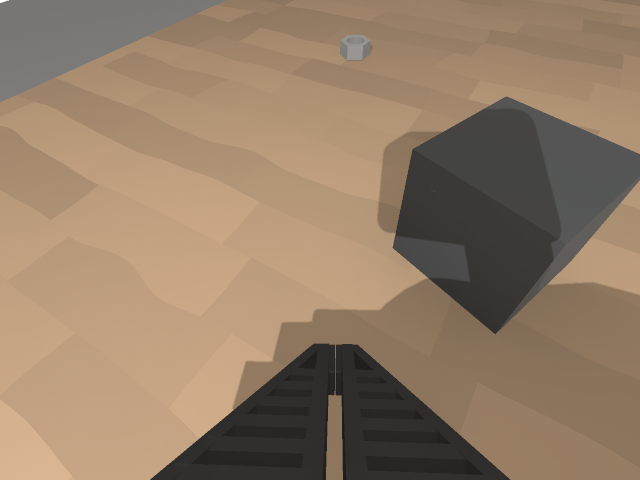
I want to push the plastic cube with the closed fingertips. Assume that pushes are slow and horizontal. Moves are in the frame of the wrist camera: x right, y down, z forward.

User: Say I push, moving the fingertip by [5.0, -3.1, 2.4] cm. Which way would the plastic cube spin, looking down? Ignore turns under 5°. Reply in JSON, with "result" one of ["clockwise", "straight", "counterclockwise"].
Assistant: {"result": "straight"}

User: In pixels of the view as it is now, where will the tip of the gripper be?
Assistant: [468, 249]

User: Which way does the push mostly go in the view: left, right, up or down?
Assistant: right

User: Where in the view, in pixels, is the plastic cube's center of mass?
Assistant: [501, 212]

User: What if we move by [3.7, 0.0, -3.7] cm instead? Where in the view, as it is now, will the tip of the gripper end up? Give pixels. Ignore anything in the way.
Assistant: [531, 413]
